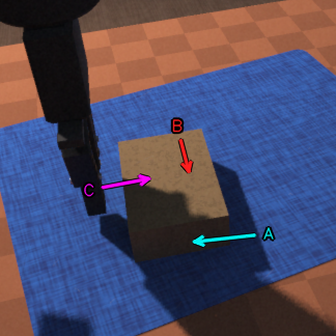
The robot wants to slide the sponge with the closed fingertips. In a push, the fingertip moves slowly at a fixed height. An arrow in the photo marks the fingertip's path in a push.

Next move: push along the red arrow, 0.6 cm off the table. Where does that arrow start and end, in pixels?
From [180, 140] to [188, 171]

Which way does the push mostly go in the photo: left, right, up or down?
down

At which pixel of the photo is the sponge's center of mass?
[170, 190]

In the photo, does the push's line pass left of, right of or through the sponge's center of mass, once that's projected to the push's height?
Right of it

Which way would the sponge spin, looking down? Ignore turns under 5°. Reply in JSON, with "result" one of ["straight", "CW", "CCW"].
{"result": "CW"}
